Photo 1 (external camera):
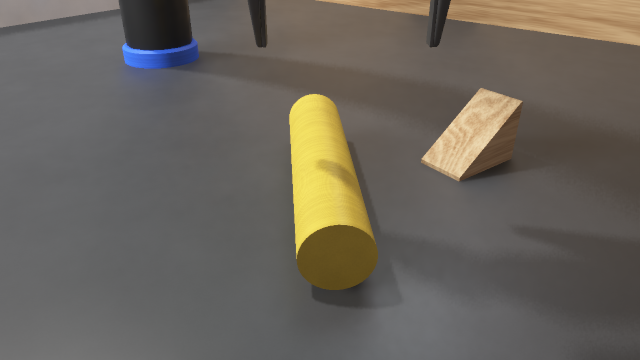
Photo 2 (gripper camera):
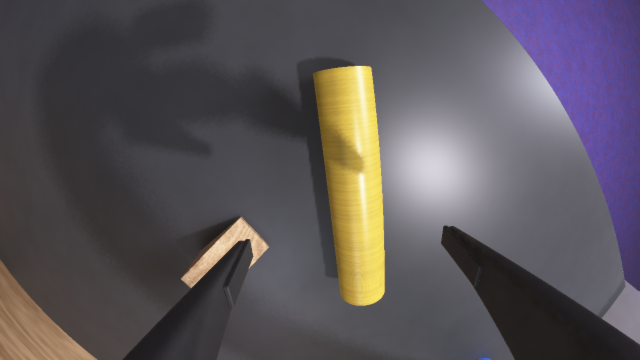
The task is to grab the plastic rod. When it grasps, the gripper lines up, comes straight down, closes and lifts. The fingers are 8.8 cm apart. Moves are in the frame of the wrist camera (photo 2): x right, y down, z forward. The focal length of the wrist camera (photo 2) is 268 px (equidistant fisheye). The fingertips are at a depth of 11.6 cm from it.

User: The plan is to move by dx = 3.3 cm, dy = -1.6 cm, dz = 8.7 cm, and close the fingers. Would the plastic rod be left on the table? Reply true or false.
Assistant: false

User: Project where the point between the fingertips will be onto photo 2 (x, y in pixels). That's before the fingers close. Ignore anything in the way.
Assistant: (379, 195)
